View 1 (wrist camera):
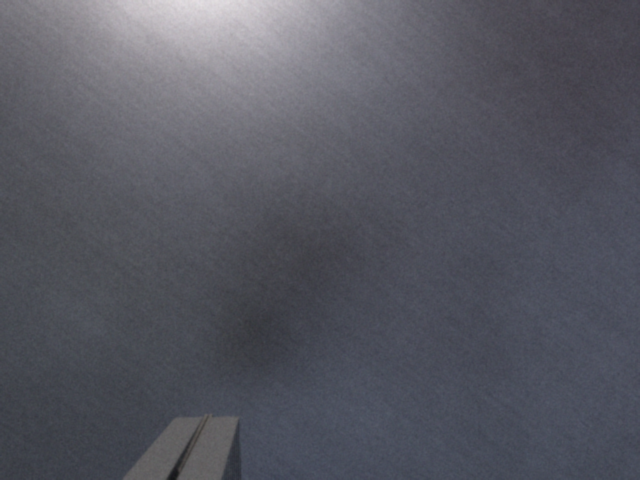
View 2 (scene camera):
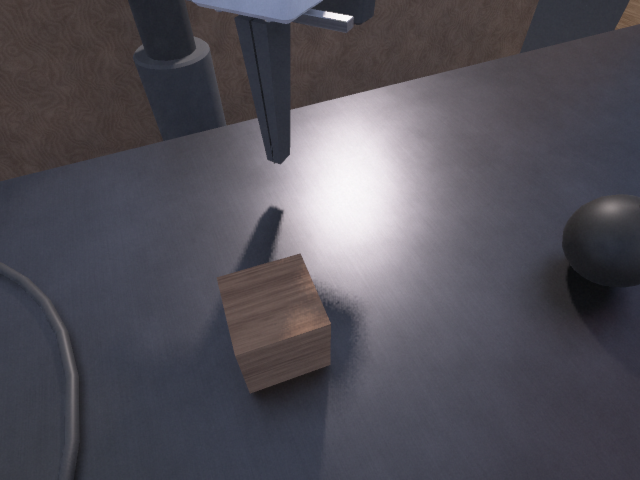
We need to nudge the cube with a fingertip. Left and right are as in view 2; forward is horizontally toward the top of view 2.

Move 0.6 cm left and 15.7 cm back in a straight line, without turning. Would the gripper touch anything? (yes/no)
yes
